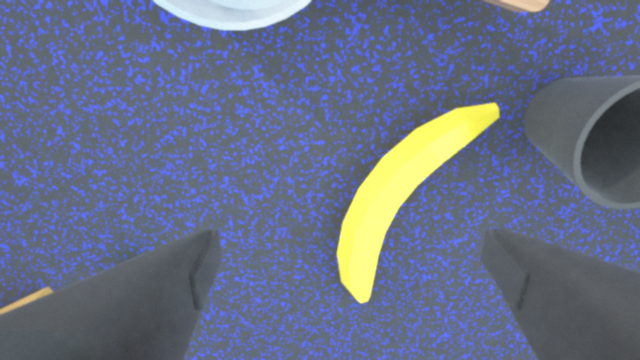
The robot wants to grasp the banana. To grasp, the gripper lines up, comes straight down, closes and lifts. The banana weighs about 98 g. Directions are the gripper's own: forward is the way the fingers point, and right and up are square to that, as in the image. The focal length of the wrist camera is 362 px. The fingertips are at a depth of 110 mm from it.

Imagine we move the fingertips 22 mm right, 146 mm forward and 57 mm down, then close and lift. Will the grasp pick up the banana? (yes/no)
yes

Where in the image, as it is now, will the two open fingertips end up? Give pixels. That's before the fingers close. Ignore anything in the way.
[307, 200] and [415, 200]

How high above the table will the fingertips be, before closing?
8 mm

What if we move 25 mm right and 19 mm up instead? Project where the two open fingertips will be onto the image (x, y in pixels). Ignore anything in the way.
[301, 188] and [582, 187]

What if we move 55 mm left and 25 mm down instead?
[61, 308] and [302, 307]

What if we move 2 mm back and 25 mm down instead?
[227, 314] and [471, 313]

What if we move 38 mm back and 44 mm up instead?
[131, 144] and [630, 143]
